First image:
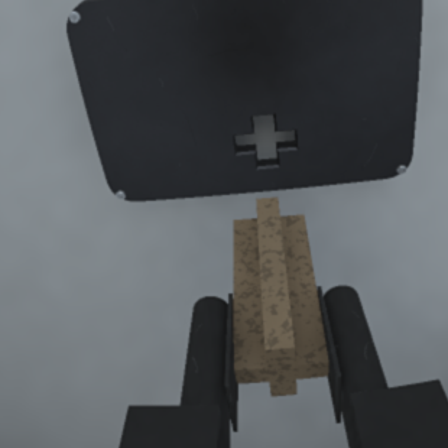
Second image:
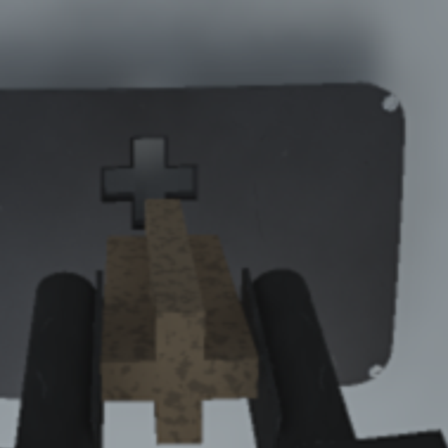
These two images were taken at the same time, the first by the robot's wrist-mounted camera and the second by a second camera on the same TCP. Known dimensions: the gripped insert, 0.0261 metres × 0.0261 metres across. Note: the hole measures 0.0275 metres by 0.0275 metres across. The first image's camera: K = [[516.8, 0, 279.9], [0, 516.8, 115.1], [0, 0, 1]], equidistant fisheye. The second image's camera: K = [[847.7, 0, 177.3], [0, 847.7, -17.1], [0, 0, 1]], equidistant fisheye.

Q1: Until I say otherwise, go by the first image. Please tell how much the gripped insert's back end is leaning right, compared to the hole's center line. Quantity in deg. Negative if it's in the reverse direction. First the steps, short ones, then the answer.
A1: Tip at (269, 225)
50 mm back along its center line: (278, 334)
If it were straight, that would be at (278, 334)
The difference has a component of 0.0 px right
At about 3.36 px/mm, that's 0.0 / 3.36 = 0.0 mm
Its back end leans asin(0.0 / 50) = 0° that way
Final answer: 0
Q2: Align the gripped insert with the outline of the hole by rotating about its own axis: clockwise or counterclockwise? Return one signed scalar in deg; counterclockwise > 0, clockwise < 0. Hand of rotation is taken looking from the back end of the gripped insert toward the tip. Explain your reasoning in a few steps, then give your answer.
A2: Across its tip, its midline runs from (234, 227) to (304, 222)
Matched to the hole, that would run from (234, 228) to (304, 221)
So it's rolled about 1° clockwise
Final answer: 1
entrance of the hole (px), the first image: (265, 142)
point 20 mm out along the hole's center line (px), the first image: (267, 167)
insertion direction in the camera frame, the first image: [-0.07, -0.49, 0.87]
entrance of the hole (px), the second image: (149, 183)
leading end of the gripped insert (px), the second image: (162, 250)
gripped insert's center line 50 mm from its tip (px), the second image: (175, 344)
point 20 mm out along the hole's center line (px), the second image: (151, 203)
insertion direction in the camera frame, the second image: [-0.06, -0.04, 1.00]
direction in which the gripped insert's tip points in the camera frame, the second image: [-0.06, -0.04, 1.00]
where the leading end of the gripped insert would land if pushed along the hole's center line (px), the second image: (154, 185)
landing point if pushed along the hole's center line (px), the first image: (262, 142)
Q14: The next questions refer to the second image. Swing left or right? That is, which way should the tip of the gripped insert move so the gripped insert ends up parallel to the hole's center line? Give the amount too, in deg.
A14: 0°
